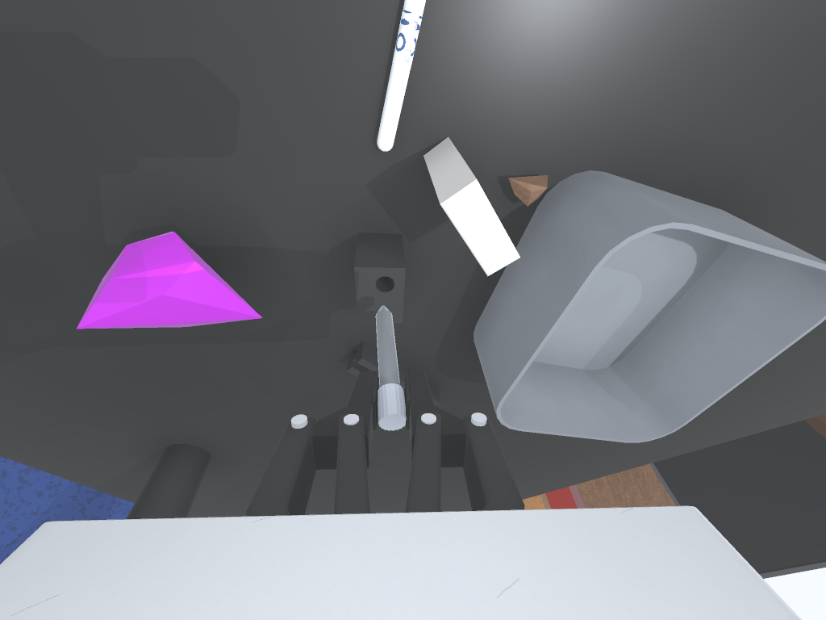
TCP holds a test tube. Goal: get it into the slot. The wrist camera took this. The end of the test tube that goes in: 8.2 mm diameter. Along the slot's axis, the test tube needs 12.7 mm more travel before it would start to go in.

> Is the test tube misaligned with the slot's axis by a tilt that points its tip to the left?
yes
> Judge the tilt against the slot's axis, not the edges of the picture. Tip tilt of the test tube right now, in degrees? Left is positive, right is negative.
+3°
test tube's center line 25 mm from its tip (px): x=386, y=340
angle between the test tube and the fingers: 19°
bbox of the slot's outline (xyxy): [375, 276, 394, 292]
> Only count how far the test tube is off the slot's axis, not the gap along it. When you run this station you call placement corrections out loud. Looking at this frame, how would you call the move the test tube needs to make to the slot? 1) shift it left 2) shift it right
2
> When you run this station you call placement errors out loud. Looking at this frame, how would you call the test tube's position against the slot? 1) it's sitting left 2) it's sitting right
1
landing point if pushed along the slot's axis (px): x=383, y=292
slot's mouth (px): x=385, y=284
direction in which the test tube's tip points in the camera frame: [-0.12, -0.63, 0.77]
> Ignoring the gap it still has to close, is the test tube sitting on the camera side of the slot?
No
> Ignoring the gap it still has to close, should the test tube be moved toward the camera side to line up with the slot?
Yes
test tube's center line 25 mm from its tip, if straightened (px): x=383, y=340
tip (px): x=383, y=307
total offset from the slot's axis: 5.5 mm
